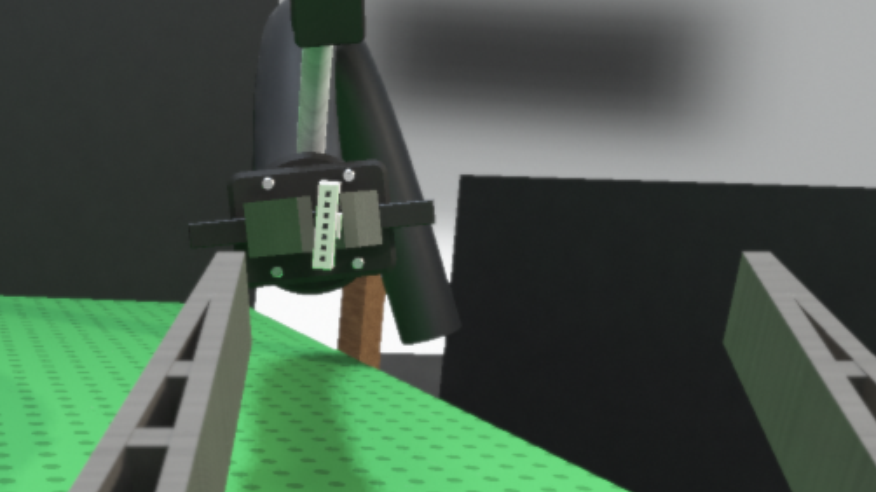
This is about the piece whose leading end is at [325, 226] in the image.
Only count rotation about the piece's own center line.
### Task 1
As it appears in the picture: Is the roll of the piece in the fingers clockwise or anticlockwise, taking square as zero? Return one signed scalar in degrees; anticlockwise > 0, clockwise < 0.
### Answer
-11
